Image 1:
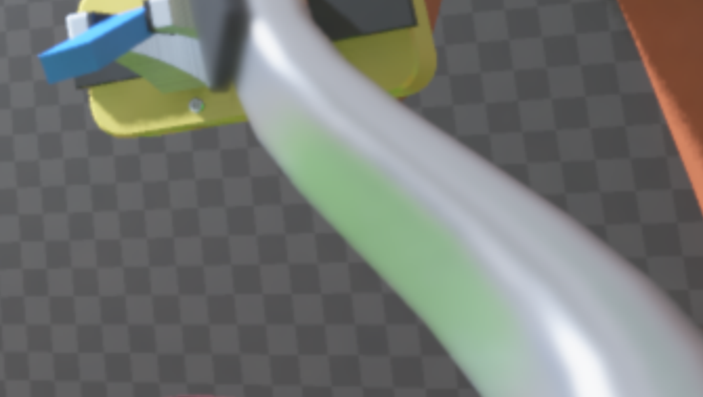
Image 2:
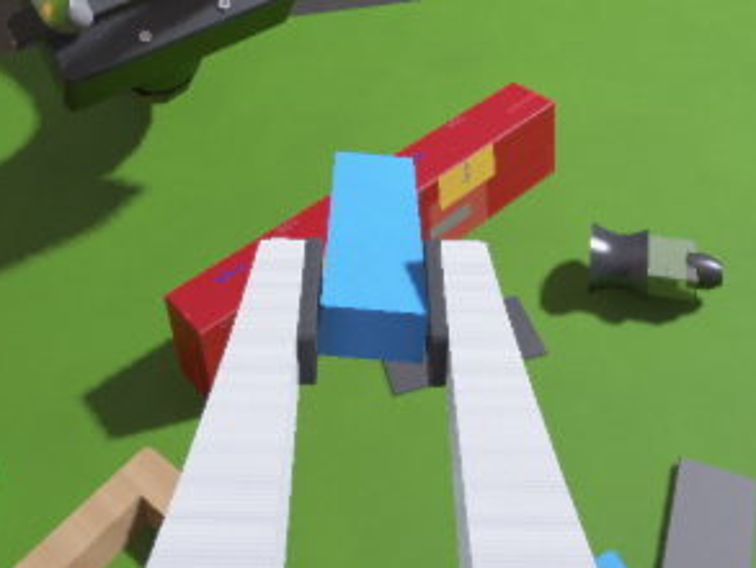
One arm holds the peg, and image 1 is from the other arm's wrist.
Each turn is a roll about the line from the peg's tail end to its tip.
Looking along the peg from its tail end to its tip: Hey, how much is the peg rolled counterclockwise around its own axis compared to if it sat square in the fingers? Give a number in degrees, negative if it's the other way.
-5

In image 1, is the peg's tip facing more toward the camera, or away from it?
toward

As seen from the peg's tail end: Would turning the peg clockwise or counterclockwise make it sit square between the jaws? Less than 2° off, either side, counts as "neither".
counterclockwise

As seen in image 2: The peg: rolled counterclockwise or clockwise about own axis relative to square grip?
clockwise
